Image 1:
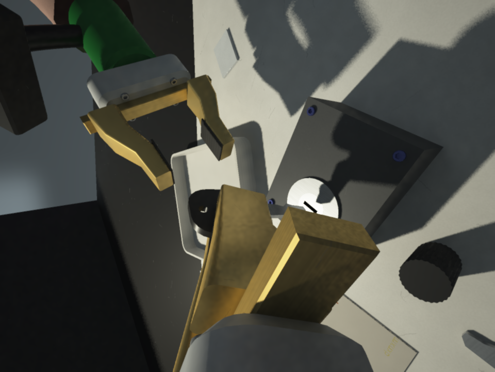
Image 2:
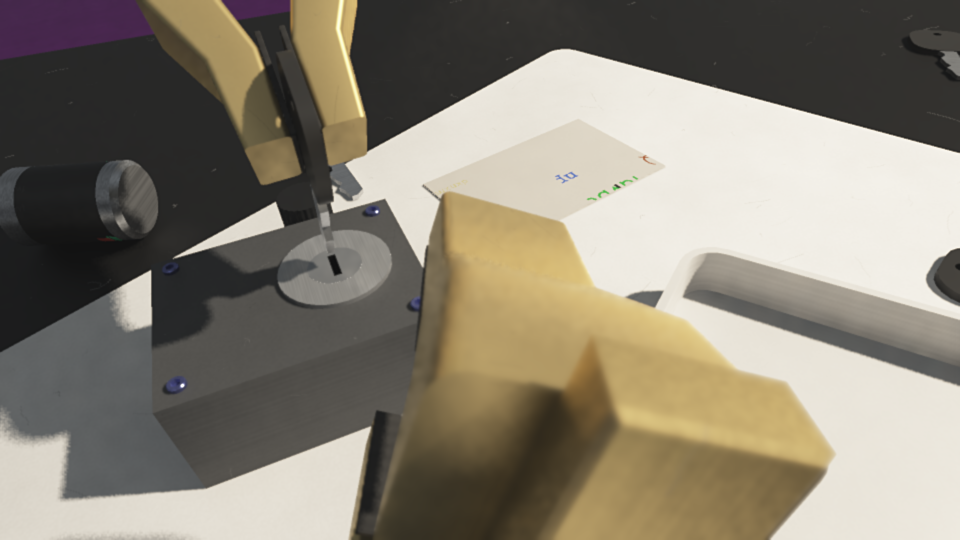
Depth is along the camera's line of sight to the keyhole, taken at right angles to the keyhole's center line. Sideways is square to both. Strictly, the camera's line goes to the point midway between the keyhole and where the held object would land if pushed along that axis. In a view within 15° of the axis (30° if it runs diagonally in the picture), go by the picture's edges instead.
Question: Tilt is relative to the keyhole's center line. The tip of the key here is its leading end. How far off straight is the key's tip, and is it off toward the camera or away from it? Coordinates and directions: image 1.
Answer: 12°, toward the camera
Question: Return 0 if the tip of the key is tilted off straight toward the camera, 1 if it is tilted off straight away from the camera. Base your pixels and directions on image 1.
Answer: 0
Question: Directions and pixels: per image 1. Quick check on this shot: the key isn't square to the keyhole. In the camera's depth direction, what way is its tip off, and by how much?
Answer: Toward the camera, 12°
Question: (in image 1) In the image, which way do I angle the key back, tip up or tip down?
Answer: Tip up
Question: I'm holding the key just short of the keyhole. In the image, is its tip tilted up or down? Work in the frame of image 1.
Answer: Down
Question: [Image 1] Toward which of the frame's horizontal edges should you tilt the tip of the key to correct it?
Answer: Toward the top edge
